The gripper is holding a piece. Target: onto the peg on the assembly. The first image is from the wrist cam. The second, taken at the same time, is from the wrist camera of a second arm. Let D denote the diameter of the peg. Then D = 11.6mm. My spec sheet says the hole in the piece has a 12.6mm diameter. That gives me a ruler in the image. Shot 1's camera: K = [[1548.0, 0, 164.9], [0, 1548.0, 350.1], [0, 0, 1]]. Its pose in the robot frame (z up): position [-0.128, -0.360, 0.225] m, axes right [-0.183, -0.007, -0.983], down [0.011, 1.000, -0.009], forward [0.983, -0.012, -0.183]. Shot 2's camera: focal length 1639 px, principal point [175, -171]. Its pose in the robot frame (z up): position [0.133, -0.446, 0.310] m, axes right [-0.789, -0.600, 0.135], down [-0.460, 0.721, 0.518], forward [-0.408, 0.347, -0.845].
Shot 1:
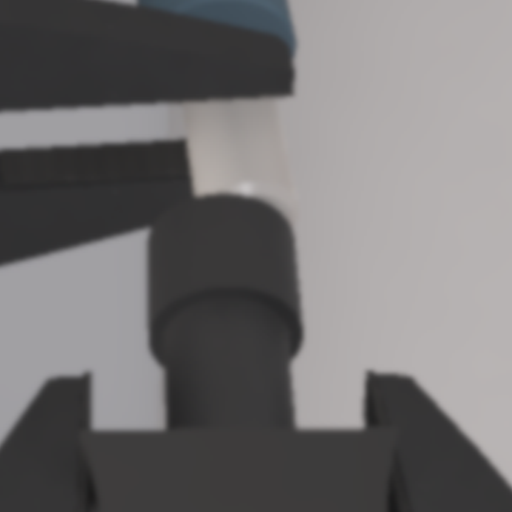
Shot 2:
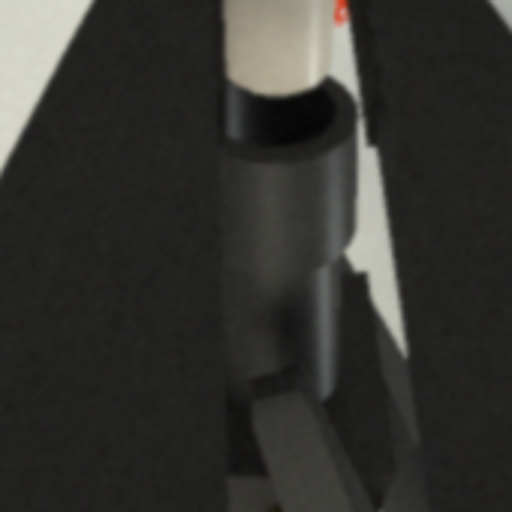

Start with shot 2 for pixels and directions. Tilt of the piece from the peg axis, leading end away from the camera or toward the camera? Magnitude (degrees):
Away, 5°
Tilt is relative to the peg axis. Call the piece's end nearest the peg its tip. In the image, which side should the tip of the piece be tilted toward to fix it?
Right
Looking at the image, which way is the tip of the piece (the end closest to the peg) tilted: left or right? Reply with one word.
left
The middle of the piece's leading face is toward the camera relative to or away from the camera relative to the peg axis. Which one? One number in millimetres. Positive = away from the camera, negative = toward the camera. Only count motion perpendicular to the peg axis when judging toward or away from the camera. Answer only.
-4
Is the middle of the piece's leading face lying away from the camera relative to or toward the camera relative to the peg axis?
Toward
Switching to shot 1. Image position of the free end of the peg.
[250, 223]
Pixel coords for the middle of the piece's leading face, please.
[220, 243]
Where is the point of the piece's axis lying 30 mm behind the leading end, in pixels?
[232, 457]
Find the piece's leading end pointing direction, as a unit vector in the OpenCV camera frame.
[-0.02, -0.77, 0.64]
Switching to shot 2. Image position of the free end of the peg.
[274, 64]
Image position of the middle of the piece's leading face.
[274, 109]
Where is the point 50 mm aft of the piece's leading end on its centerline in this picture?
[277, 466]
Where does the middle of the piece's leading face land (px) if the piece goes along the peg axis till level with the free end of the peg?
[275, 88]
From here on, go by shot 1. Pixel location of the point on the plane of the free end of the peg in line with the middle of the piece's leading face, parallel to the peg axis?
[218, 226]
